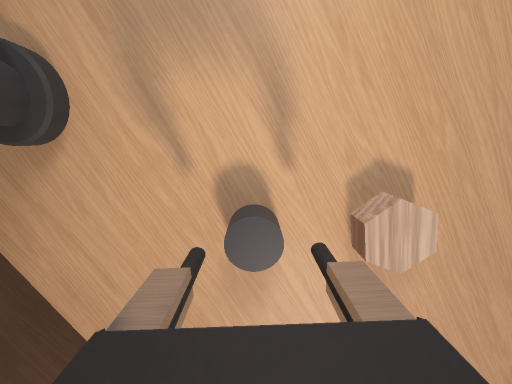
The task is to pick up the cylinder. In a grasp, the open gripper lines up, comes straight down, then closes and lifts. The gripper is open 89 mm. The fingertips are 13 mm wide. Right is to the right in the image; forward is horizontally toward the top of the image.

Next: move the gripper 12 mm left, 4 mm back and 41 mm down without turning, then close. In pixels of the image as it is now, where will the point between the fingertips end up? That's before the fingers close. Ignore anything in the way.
[245, 234]

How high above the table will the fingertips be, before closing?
15 mm

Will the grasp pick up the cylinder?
Yes.
